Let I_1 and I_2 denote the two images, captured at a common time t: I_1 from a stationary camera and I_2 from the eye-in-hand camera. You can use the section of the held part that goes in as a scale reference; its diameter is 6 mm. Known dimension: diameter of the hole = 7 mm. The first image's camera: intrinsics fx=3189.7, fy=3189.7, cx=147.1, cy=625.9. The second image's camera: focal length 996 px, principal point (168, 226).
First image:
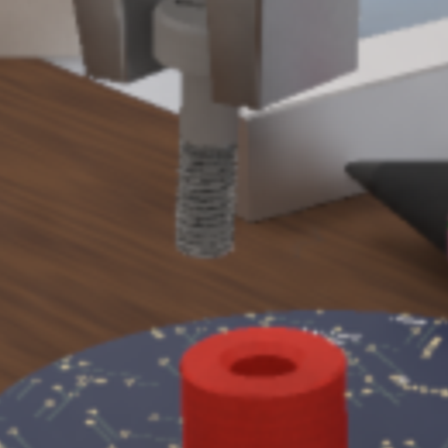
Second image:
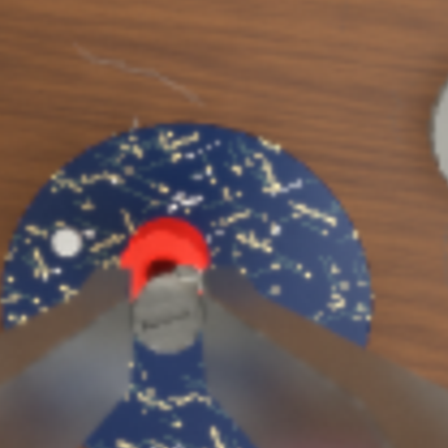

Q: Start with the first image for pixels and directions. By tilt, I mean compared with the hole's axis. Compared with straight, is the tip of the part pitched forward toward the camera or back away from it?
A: The tip is pitched back away from the camera.
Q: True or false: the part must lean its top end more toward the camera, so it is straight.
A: False
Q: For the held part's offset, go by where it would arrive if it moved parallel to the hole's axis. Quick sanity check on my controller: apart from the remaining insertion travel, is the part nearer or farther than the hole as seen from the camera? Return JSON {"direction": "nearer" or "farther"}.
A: {"direction": "farther"}
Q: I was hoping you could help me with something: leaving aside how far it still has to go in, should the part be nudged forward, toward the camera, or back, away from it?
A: forward
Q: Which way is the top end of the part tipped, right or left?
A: It's tipped right.
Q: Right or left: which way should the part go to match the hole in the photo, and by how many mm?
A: Right, 6 mm
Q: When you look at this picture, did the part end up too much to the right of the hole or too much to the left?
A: left
